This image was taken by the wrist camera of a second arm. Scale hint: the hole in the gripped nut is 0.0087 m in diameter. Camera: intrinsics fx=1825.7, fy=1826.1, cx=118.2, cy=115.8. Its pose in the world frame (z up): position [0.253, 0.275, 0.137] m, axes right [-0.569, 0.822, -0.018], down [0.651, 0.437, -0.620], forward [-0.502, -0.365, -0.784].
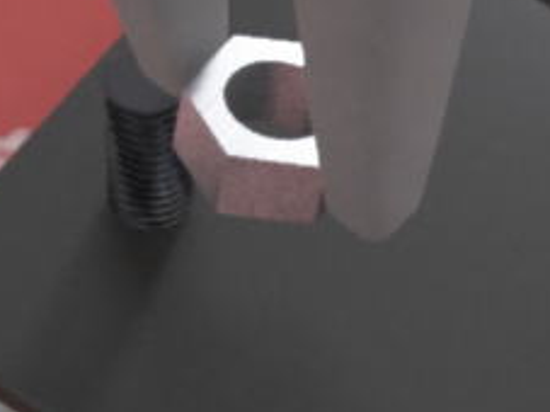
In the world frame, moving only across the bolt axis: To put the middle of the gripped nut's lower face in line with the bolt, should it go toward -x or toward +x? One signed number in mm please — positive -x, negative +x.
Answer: 2.8
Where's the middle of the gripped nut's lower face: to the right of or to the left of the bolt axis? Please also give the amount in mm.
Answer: right, 9.5 mm
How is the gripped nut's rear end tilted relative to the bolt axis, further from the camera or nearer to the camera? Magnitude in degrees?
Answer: further, 6°
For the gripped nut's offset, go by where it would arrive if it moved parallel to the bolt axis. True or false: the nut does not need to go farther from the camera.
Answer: False
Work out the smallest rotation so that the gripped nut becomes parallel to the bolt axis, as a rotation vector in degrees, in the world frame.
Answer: [2, 9, 0]
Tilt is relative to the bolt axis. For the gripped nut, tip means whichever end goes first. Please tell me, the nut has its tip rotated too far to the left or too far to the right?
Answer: Too far to the left.
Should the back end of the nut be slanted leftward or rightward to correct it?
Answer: It should be slanted leftward.
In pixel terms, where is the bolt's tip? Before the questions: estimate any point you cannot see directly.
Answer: (150, 76)
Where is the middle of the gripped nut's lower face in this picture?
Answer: (265, 160)
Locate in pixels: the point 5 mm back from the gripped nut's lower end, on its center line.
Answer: (275, 115)
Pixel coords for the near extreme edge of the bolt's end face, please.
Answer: (148, 113)
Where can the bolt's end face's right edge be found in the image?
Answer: (196, 78)
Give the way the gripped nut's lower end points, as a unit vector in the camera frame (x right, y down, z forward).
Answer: [-0.10, 0.70, 0.71]
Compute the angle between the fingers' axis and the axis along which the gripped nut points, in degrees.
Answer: 17°
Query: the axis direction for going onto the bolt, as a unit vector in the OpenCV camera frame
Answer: [0.02, 0.62, 0.78]
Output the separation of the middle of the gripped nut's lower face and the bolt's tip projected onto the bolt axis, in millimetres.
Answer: 1.2 mm
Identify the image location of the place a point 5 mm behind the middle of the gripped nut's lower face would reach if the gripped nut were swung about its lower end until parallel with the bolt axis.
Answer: (268, 120)
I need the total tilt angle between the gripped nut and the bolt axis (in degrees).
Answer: 9°
